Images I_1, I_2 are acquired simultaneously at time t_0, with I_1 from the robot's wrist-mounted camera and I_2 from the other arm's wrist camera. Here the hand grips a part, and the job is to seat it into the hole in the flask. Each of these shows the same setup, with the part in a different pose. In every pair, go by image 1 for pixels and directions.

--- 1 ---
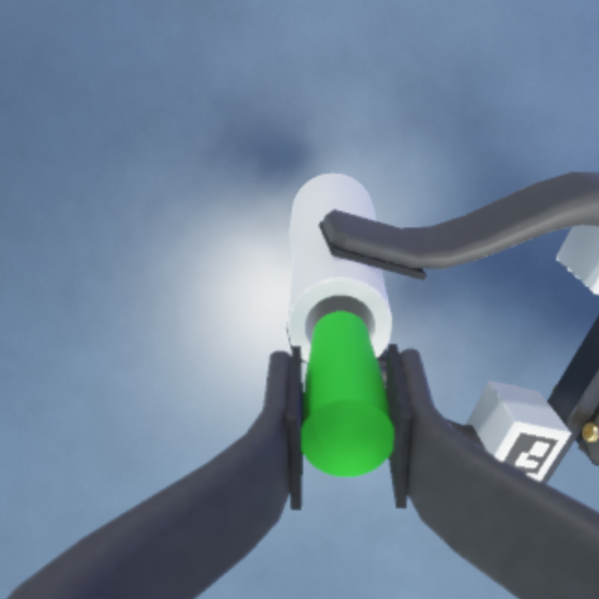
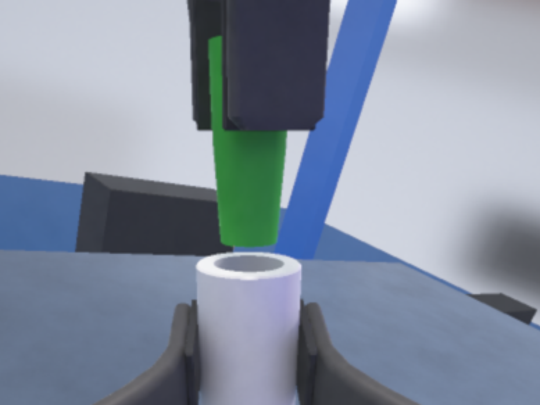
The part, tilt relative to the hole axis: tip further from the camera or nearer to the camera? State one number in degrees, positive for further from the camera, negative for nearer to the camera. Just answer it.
0

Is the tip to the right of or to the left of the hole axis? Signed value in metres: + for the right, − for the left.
0.0000

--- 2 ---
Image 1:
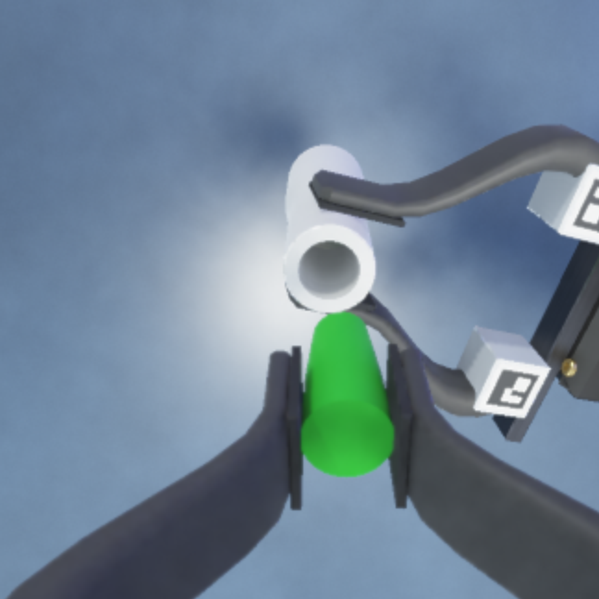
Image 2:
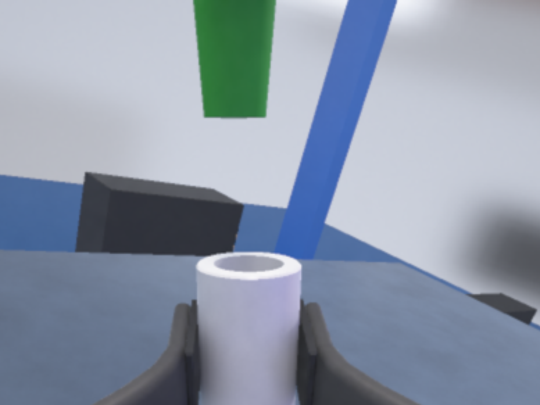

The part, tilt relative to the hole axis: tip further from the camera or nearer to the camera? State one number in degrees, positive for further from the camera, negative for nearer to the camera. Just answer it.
0

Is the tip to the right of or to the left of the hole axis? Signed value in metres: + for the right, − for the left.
0.0016
